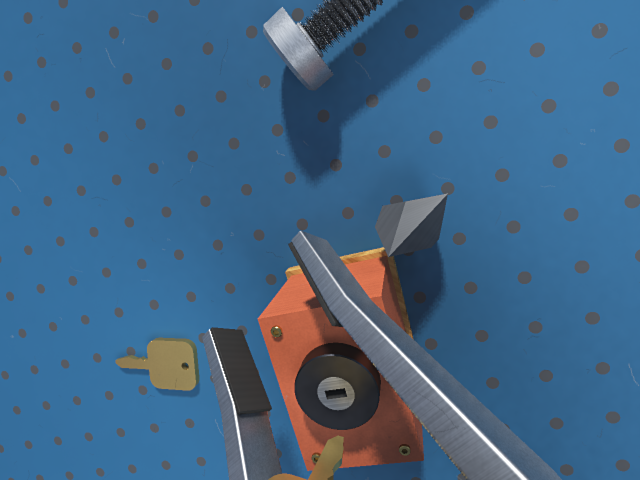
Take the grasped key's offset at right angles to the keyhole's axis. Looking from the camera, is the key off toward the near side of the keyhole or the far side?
Far side
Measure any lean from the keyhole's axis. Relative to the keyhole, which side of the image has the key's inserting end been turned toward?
Right
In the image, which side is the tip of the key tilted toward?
Right
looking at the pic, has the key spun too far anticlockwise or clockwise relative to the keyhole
clockwise
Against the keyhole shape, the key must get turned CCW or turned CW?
CCW
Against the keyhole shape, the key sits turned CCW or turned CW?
CW
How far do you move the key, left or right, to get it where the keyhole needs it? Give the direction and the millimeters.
4.7 mm left
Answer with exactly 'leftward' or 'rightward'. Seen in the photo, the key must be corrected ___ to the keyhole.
leftward
